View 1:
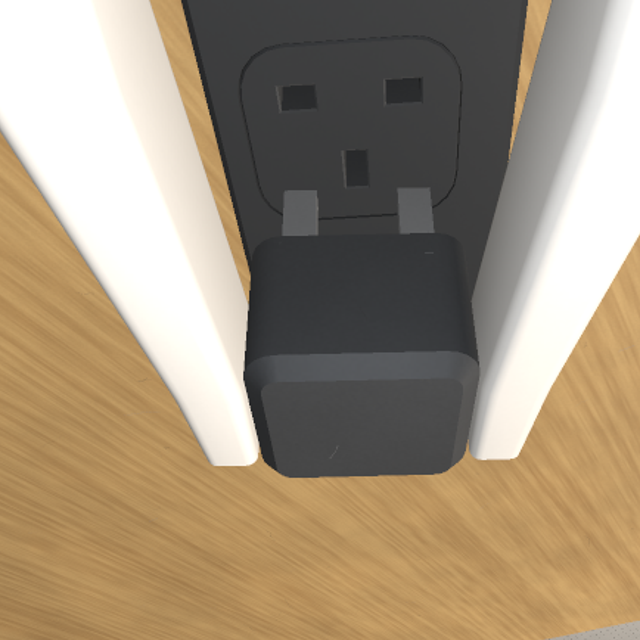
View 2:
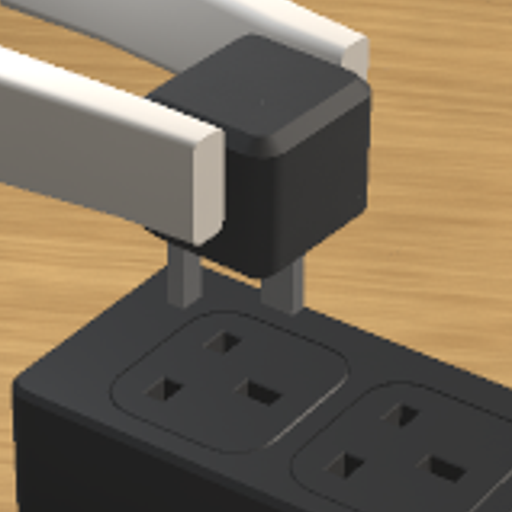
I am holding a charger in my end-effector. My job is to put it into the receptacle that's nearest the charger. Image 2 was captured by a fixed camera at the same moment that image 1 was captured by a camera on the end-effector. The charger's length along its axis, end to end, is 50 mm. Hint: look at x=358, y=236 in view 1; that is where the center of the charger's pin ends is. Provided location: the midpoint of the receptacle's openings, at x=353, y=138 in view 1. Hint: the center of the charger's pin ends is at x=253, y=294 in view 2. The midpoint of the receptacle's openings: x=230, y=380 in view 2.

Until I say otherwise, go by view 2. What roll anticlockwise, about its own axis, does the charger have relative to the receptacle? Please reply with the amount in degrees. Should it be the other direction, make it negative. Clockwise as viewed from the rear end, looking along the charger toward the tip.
-3
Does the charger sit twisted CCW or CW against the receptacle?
It sits twisted 3° CW.
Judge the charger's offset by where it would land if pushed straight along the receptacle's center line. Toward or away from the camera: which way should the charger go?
Away from the camera
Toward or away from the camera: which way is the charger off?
Toward the camera
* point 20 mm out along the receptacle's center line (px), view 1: x=354, y=199
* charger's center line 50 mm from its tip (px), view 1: x=363, y=432
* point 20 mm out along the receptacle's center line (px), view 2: x=230, y=302
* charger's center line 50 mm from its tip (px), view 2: x=256, y=84
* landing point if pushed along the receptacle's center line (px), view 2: x=252, y=388
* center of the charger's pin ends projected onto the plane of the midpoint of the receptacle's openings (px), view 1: x=356, y=161
